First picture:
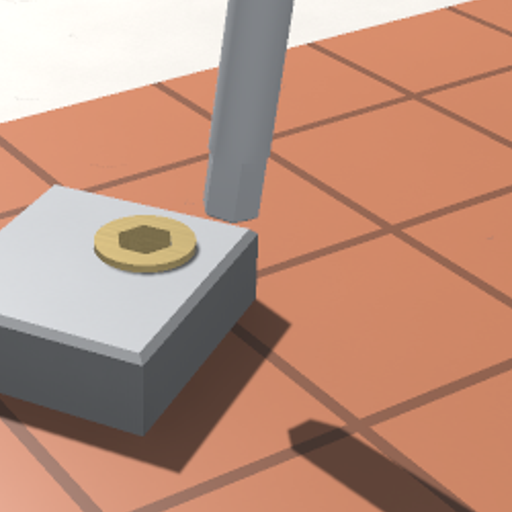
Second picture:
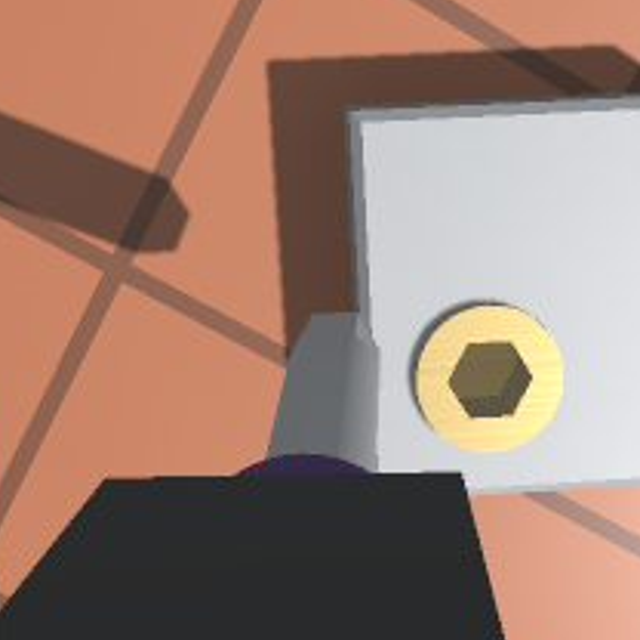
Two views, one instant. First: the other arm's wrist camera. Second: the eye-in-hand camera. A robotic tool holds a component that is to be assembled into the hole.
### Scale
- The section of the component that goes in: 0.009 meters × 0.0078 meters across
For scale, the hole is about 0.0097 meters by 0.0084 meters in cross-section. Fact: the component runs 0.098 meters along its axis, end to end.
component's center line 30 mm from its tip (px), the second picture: (324, 438)
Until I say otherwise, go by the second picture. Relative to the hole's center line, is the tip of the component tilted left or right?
right
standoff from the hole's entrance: 12 mm
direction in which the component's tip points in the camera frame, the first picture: [-0.08, 0.88, 0.46]
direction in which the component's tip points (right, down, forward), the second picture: [-0.01, -0.39, 0.92]
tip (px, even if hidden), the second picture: (336, 349)
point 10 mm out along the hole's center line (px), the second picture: (503, 398)
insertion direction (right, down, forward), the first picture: [0.03, 0.88, 0.48]
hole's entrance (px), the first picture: (144, 239)
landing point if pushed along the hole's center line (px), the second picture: (330, 329)
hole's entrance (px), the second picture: (490, 380)
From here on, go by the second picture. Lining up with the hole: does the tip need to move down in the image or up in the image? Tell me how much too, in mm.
down, 6 mm
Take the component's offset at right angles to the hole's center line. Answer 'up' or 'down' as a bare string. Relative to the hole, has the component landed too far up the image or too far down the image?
up
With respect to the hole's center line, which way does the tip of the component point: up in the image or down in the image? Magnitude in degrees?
up, 4°
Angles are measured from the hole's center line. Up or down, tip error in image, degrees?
Up 4°
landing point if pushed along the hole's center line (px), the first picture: (228, 283)
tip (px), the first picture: (229, 211)
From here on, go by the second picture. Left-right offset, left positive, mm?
18 mm
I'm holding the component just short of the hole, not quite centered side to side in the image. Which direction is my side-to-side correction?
Rightward.
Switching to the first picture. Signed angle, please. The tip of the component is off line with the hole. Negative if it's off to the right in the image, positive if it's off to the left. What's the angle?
6°
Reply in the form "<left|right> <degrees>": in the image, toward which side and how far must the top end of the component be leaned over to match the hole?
left 6
